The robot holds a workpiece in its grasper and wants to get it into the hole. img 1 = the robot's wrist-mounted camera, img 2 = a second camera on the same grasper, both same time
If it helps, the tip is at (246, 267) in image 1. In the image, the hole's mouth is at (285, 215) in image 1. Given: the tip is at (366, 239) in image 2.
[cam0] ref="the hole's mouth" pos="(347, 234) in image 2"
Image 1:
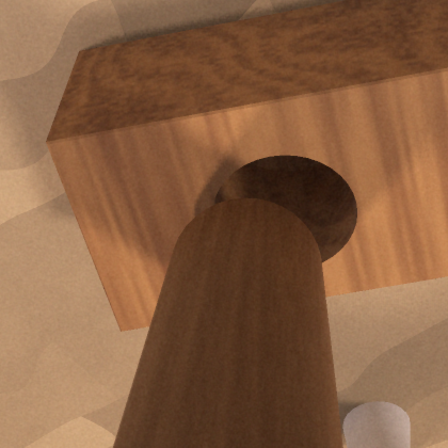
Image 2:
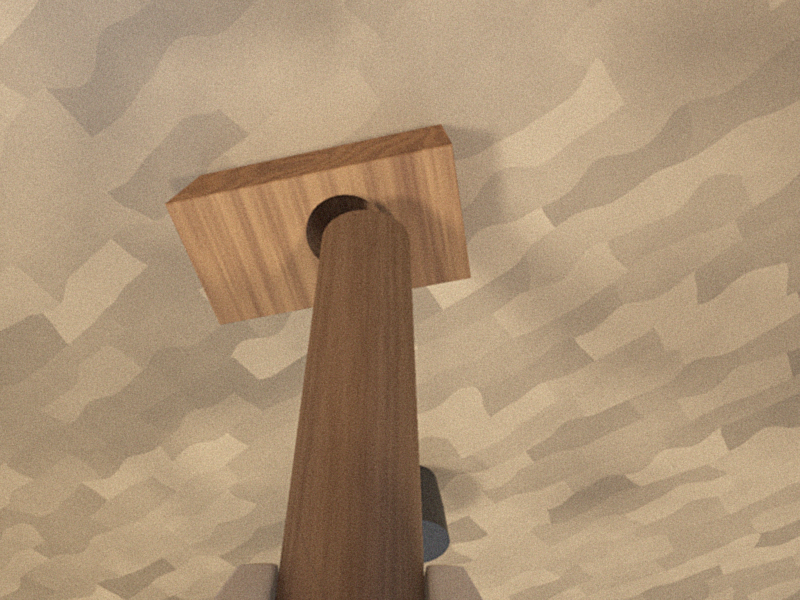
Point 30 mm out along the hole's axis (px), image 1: (285, 336)
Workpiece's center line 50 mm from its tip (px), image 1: (233, 413)
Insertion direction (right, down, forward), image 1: [-0.02, -0.49, 0.87]
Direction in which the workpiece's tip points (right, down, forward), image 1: [-0.03, -0.16, 0.99]
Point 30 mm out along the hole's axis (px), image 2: (339, 277)
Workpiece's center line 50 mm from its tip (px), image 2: (360, 388)
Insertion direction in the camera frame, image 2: [-0.02, -0.49, 0.87]
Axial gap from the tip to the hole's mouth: 1.08 cm
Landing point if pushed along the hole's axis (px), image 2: (367, 226)
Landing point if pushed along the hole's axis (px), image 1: (248, 227)

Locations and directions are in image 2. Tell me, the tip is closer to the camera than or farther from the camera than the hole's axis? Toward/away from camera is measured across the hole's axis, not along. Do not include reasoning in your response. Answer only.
Closer

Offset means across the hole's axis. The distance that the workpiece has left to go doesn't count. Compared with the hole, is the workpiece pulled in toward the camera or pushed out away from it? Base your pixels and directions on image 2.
Pulled in

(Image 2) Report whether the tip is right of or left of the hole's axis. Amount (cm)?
Right, 0.61 cm

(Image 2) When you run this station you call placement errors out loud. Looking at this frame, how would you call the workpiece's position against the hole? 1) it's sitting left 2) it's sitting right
2

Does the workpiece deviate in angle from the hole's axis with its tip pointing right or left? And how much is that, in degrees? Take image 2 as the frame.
Left, 3 degrees

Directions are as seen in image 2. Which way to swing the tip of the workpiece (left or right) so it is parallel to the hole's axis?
Right

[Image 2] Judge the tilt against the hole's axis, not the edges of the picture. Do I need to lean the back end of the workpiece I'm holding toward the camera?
Yes.

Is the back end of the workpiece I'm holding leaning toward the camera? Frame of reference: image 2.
No.
